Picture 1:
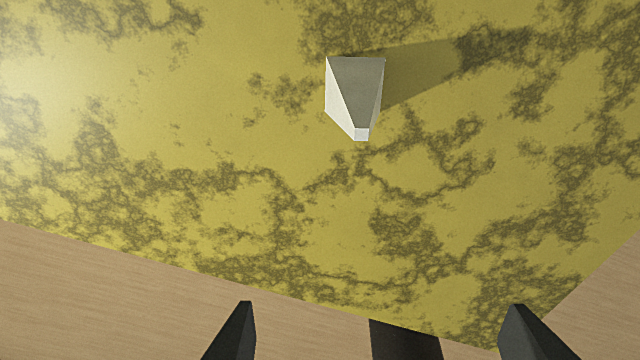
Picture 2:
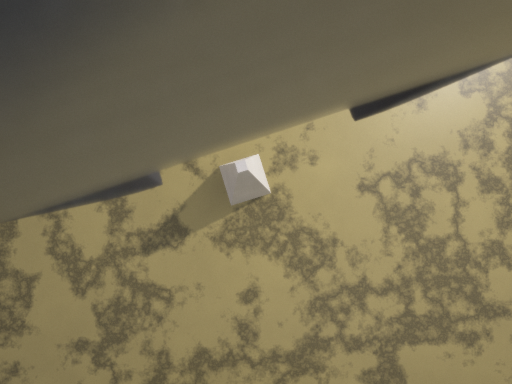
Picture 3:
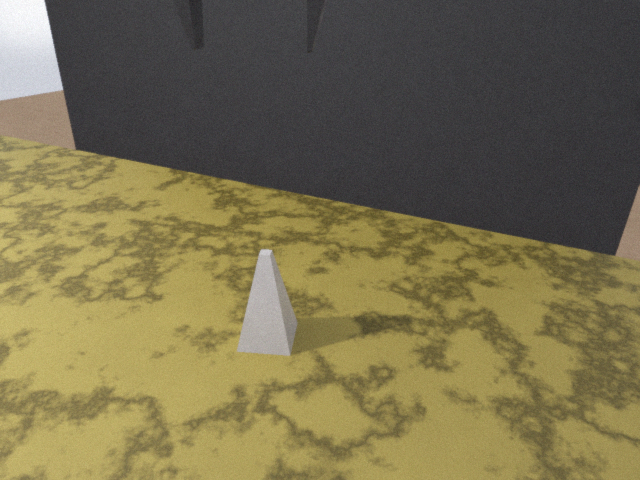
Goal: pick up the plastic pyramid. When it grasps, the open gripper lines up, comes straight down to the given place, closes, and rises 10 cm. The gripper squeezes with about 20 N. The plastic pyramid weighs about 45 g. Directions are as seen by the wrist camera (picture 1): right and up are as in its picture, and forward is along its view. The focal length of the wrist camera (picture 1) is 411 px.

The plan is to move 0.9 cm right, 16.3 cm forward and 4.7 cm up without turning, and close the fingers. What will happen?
The fingers miss it, and close on air.
